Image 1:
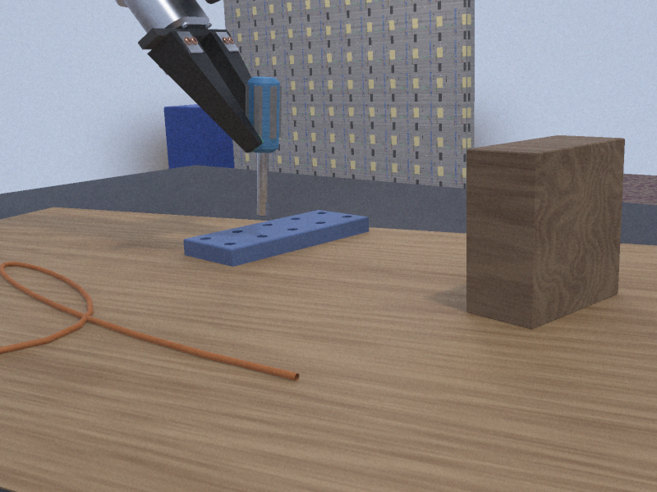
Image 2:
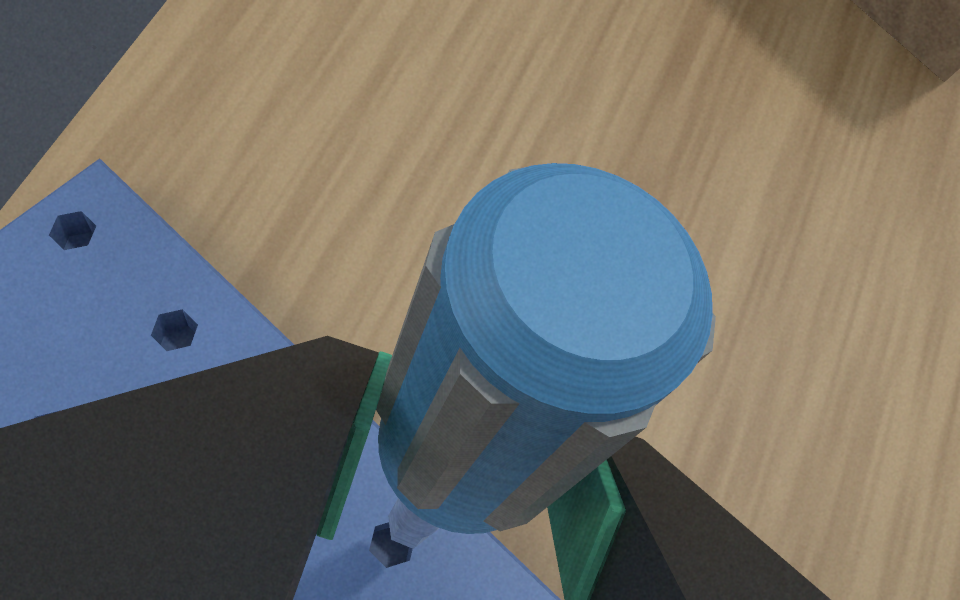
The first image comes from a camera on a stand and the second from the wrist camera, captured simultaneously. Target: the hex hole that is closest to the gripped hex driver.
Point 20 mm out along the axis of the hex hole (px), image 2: [403, 529]
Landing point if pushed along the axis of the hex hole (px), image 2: [400, 536]
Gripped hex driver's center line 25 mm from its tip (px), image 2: [435, 489]
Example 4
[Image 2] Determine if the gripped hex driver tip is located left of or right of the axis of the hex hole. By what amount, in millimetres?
1.5 mm right
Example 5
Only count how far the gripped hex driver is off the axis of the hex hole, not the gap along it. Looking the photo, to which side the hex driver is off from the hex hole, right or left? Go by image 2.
Right
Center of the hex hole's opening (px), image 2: [392, 543]
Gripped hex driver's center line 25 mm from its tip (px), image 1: [262, 180]
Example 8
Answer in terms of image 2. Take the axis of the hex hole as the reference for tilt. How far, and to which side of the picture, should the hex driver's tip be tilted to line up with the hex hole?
2° to the right
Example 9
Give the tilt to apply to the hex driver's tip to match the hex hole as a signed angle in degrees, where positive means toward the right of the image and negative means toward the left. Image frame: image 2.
+2°
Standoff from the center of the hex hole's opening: 15.6 mm
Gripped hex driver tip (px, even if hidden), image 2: [409, 525]
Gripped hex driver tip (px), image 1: [262, 215]
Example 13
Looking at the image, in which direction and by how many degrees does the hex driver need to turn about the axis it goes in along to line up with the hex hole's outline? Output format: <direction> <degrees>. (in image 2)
clockwise 21
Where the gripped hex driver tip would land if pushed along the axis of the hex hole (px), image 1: [263, 236]
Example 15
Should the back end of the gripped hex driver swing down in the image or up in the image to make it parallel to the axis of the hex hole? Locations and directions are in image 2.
Down
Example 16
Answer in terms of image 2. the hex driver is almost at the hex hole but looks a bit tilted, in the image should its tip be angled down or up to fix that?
its tip should be angled up.
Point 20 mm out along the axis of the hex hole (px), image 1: [260, 208]
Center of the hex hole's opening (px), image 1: [262, 236]
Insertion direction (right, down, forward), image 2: [-0.17, 0.37, 0.91]
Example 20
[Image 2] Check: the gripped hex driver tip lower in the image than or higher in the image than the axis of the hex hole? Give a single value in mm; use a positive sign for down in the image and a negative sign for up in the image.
-1.2
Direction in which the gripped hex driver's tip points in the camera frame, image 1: [-0.03, 0.96, 0.27]
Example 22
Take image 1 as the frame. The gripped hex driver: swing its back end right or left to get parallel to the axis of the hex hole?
Left
